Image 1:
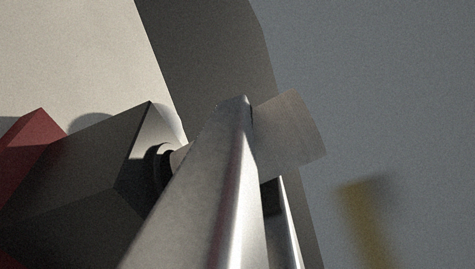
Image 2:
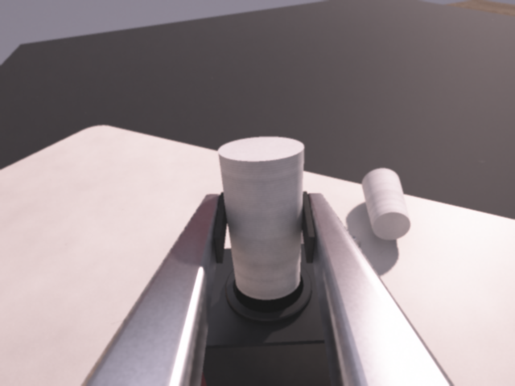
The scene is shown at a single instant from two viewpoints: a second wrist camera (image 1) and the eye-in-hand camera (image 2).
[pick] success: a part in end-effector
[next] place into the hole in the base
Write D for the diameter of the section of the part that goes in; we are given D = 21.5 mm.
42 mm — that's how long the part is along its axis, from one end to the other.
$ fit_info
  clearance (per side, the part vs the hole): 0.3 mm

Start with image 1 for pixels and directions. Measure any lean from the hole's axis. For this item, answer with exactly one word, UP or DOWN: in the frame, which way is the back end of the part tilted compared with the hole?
UP

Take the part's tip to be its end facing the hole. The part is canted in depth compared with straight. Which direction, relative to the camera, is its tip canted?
Toward the camera
